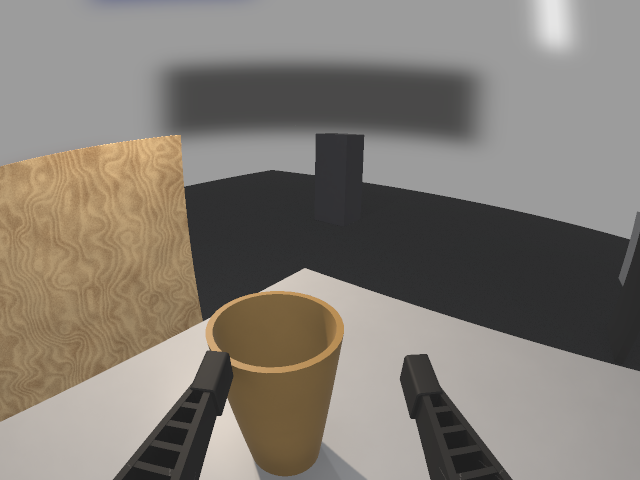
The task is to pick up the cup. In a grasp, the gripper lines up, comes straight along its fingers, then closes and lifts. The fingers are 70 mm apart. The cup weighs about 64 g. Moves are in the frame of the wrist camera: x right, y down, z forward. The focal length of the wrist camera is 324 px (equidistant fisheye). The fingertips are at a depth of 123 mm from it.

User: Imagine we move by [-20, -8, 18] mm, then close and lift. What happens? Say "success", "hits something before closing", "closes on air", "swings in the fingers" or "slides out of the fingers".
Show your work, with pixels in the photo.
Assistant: Open fingertips: [199, 332] and [349, 339]
Their height above the table: 109 mm
Way in: clear.
The fingers overlap it by 22 mm from their tips.
Width at the pads: 61 mm
Once gripped, the pads press on it about 20° from head-on.
Weight: about 64 g
Center of mass: [280, 400]
The pads can hold that.
Answer: success

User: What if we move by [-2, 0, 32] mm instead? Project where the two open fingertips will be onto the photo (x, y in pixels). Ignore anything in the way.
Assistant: [243, 341] and [382, 344]

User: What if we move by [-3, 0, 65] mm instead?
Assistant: [253, 324] and [370, 327]

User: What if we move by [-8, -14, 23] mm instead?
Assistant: [225, 319] and [374, 323]

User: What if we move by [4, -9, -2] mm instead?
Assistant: [239, 345] and [414, 347]
